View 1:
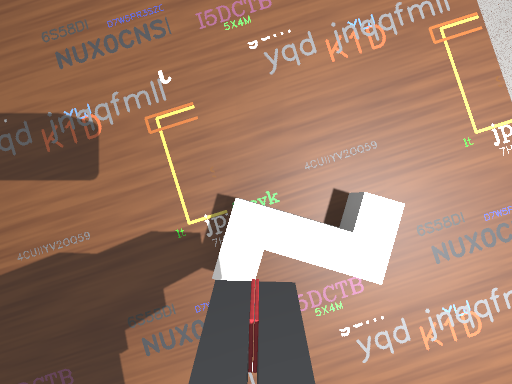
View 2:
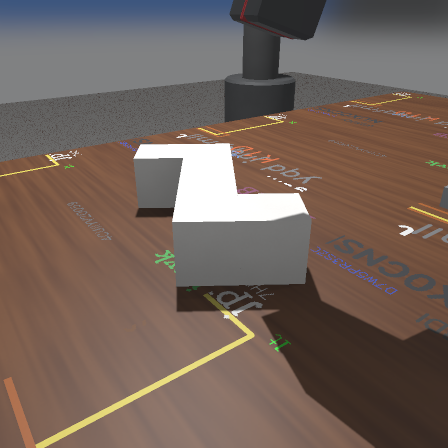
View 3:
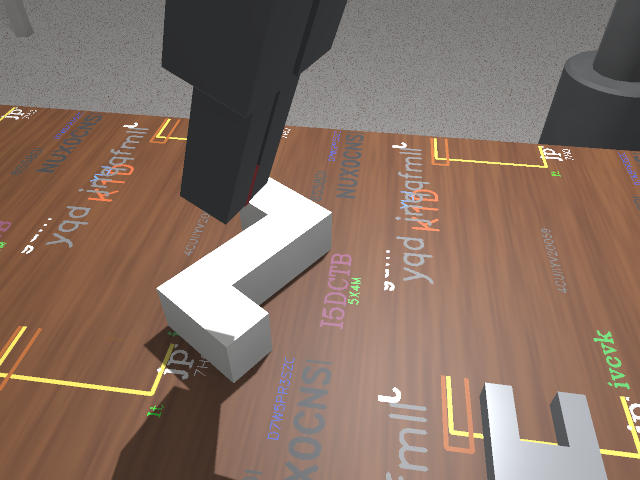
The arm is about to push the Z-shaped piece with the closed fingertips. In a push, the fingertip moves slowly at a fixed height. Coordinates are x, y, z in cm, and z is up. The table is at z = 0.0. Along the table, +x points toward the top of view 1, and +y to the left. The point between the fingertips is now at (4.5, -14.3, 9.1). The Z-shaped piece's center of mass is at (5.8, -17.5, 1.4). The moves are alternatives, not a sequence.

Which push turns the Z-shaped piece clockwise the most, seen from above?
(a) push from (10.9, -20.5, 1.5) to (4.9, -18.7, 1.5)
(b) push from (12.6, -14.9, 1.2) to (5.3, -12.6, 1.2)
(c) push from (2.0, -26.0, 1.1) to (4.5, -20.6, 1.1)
(a)
